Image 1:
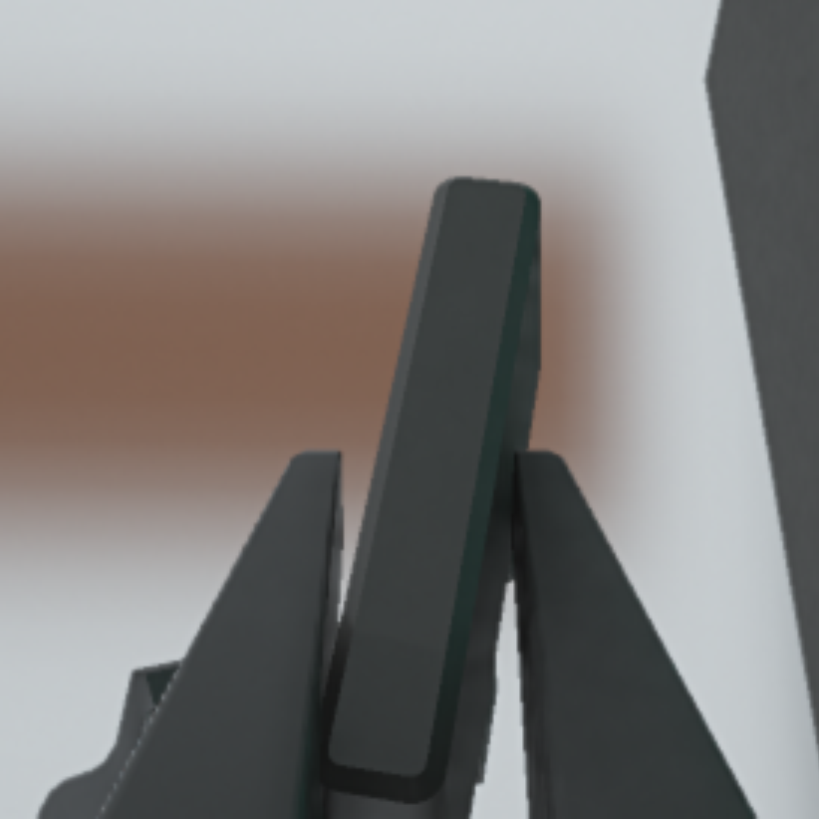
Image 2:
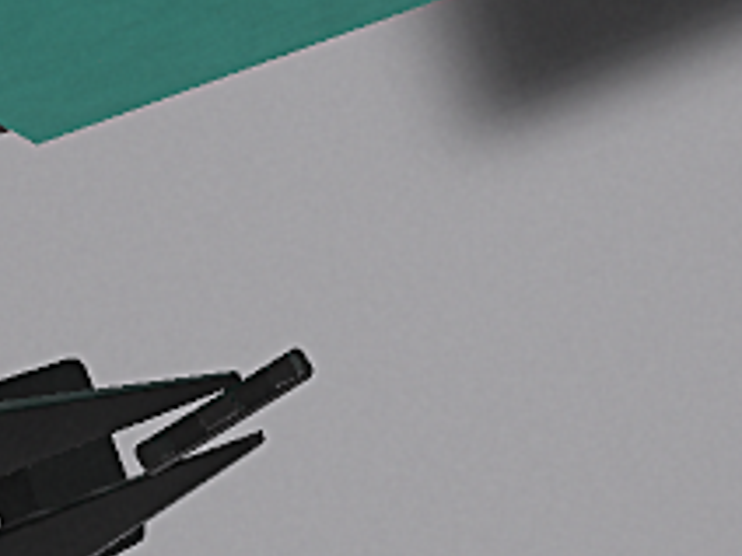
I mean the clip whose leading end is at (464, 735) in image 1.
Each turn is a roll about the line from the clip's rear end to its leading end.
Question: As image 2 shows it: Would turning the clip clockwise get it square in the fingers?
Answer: Yes
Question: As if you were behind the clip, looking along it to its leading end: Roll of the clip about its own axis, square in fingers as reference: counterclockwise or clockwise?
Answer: Clockwise
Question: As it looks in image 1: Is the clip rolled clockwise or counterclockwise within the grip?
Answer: Clockwise
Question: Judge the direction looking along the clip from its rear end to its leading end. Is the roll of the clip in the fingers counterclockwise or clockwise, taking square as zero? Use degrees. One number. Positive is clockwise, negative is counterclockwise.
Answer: +10
